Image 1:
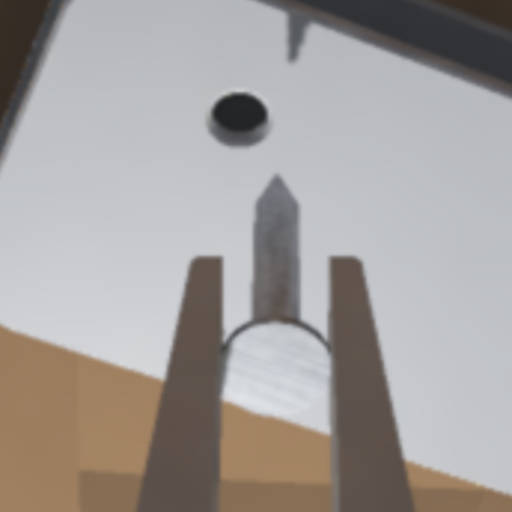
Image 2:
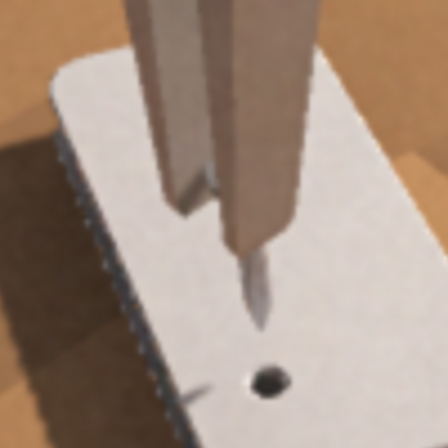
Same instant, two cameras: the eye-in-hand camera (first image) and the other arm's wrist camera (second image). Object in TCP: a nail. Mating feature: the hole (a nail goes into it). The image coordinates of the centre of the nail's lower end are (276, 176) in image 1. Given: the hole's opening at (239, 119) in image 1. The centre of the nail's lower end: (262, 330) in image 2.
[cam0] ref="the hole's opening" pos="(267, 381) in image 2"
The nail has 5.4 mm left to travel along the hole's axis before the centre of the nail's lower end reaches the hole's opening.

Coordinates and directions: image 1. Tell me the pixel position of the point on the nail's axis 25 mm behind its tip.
(275, 346)
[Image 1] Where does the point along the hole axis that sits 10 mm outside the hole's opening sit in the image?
(237, 186)
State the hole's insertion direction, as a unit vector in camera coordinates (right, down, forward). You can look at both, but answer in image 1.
[0.03, -0.65, 0.76]
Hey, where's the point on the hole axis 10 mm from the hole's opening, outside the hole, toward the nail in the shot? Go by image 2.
(266, 327)
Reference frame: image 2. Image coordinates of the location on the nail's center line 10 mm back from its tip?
(255, 277)
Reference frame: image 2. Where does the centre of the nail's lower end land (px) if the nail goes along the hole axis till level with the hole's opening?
(263, 359)
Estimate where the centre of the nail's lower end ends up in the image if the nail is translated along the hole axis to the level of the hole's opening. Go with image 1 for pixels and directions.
(276, 141)
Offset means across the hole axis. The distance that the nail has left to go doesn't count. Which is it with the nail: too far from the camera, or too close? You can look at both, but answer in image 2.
Too far from the camera, 4 mm.
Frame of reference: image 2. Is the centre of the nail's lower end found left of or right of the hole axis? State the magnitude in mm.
0 mm
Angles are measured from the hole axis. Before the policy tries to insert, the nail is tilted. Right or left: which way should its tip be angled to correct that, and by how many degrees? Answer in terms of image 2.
Left, 4 degrees
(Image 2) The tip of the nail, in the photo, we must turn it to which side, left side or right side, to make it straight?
left
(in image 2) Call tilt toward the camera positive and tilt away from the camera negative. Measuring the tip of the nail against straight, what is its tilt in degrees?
-3°
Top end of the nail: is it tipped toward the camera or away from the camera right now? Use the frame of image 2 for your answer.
toward
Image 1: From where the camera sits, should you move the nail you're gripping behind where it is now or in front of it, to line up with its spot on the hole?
In front
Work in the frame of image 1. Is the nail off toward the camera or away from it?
away
